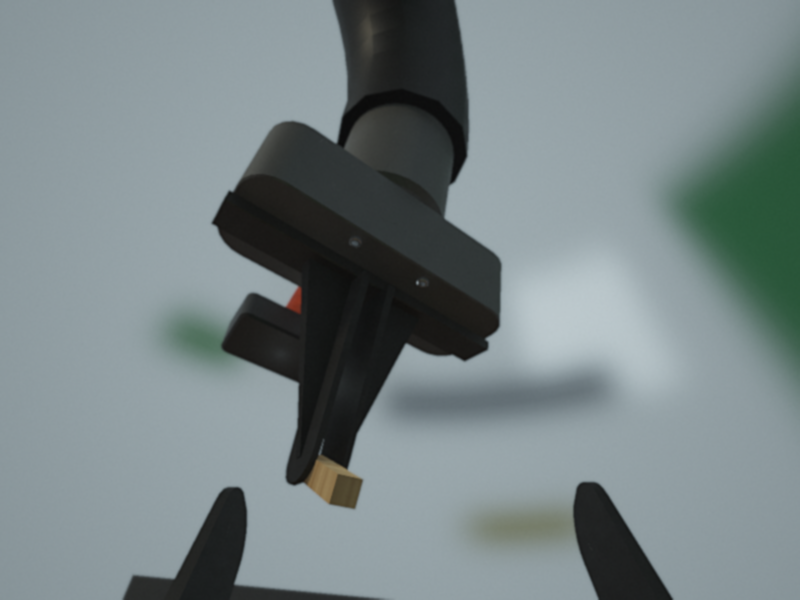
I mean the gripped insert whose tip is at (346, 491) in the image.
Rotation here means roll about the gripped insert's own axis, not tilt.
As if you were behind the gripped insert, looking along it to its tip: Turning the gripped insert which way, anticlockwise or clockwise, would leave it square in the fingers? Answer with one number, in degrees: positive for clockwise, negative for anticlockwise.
-7

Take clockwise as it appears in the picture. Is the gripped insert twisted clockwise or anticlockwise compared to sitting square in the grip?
anticlockwise

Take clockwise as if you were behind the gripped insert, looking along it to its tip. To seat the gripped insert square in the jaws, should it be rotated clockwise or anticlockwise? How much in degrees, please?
anticlockwise, 7°

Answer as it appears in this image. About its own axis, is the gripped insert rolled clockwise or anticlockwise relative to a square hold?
anticlockwise
